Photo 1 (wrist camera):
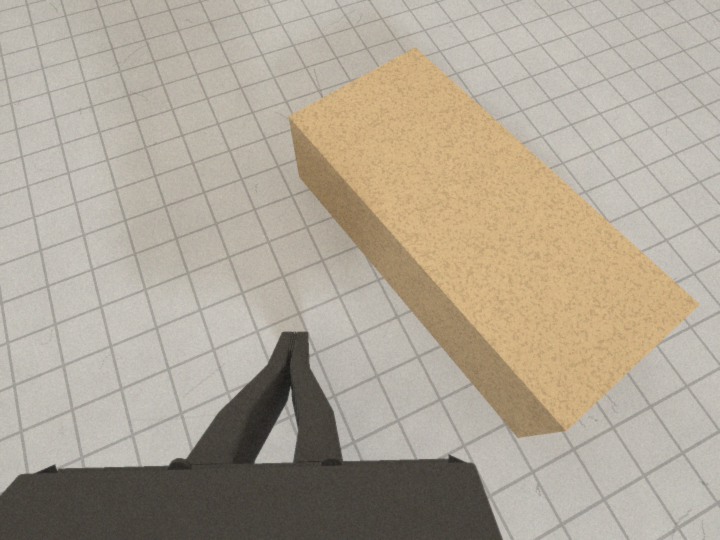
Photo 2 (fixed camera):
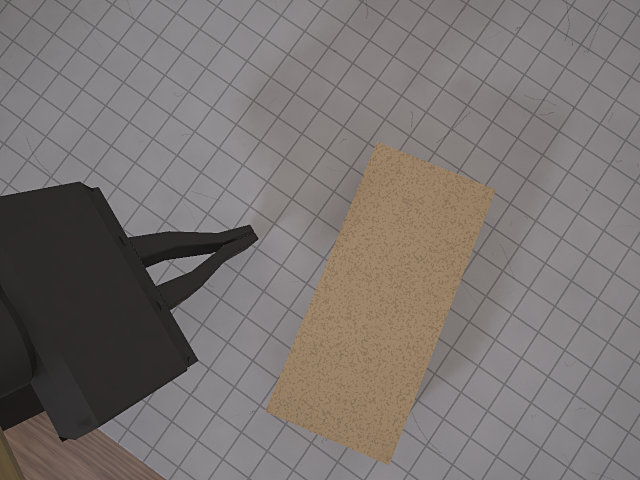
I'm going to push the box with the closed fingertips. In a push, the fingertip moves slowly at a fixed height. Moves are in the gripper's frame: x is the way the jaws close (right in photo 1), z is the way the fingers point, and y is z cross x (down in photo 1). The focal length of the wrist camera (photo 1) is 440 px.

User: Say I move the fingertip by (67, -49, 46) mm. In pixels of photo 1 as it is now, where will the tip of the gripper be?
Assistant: (444, 205)

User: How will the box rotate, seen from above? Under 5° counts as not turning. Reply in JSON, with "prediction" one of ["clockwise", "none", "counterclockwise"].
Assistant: {"prediction": "clockwise"}

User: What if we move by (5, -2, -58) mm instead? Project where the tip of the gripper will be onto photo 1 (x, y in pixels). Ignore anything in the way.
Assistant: (289, 449)

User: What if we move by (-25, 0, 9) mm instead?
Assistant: (237, 340)

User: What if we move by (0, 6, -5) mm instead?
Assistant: (295, 369)
